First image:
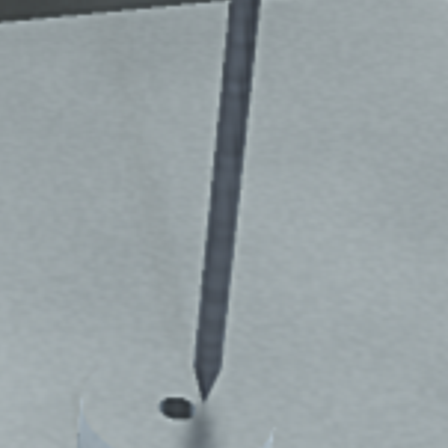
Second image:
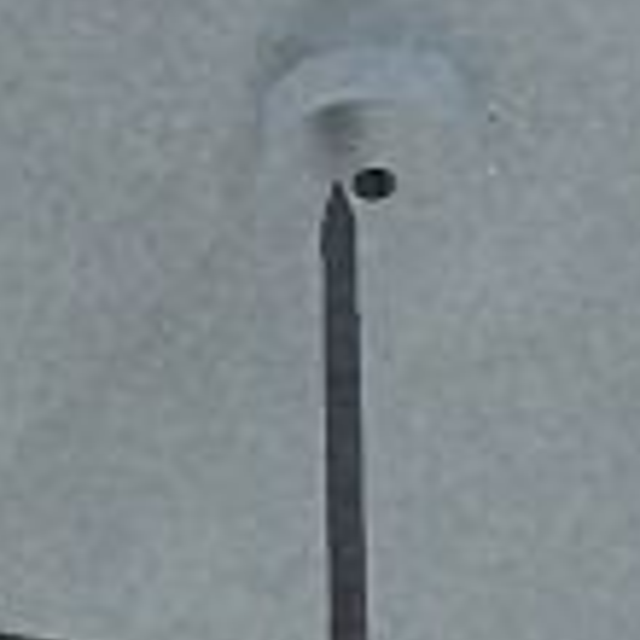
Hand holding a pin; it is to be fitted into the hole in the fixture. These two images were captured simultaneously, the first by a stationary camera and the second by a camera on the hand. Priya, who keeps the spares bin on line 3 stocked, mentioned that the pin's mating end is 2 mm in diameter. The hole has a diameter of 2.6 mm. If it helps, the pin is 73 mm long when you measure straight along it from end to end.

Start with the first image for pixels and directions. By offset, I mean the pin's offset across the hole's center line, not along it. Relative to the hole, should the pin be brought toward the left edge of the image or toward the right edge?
It should be brought toward the left edge.
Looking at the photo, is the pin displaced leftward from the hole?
No
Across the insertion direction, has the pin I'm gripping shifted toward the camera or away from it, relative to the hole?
It has shifted away from the camera.
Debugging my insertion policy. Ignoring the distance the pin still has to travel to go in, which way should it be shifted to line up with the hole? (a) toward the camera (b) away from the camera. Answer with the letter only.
a
